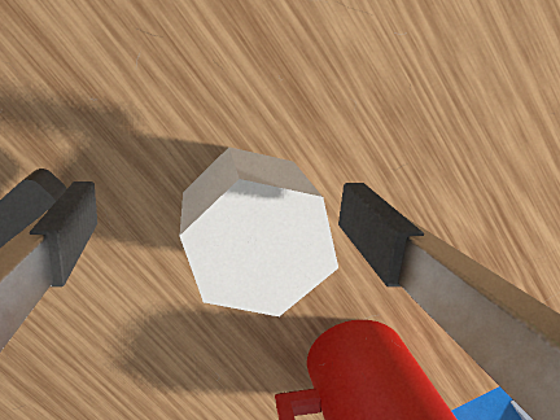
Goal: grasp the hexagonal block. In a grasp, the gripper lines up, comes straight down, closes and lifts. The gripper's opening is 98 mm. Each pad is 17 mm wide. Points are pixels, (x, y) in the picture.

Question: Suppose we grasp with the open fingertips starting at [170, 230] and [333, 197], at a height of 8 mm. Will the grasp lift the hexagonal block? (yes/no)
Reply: yes
